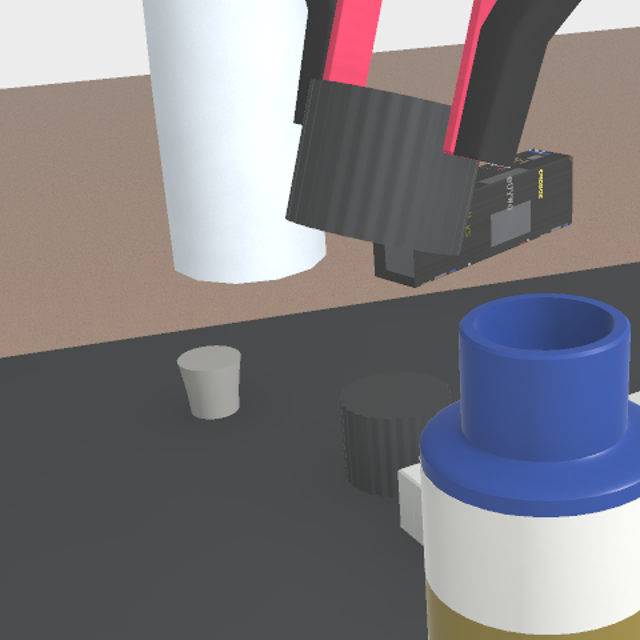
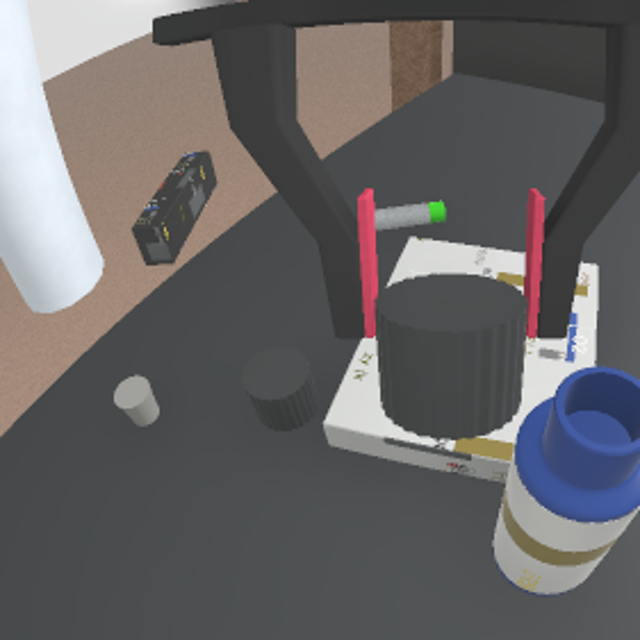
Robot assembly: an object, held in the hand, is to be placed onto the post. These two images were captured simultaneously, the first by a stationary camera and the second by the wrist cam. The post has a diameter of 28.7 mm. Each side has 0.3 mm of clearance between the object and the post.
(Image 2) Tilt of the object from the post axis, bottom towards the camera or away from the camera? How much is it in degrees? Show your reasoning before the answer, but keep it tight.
Bottom at (450, 397)
20 mm back along its center line: (450, 321)
If it were straight, that would be at (452, 340)
The difference has a component of 23.1 px away from the camera
At about 3.48 px/mm, that's 23.1 / 3.48 = 6.6 mm
Its rear end leans asin(6.6 / 20) = 19° that way, so its bottom points towards the camera
Answer: 19° towards
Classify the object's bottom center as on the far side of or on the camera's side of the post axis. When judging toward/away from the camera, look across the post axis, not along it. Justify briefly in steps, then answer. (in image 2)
Image 2: bottom at (450, 397), post at (608, 407)
Image 1: bottom at (372, 236), post at (544, 322)
Let g be the gap along the axis, d the offset away from image 2's camera, and s the offset to the right in image 2
s ≈ -38.4 mm
In image 2 it looks -11.9 mm out along the axis: 0.63 g + 0.76 d + 0.17 s = -11.9
In image 1 it looks 16.1 mm out along the axis: 0.93 g + 0.2 d - 0.31 s = 16.1
Solving: g = 7.3 mm, d = -13.2 mm
Answer: Camera's side
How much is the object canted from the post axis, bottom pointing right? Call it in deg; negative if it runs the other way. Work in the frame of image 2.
6
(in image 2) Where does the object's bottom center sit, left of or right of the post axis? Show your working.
Bottom at (450, 397), post at (608, 407)
Gap along the axis ≈ 7.2 mm
Pushed straight on, it lands at (450, 415)
Its miss has a component of 152.9 px left
Scale that way ≈ 3.98 px/mm
Offset = 152.9 / 3.98 = 38.4 mm
Answer: Left
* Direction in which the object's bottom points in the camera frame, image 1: [-0.20, 0.96, 0.19]
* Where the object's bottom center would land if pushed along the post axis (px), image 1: (375, 272)
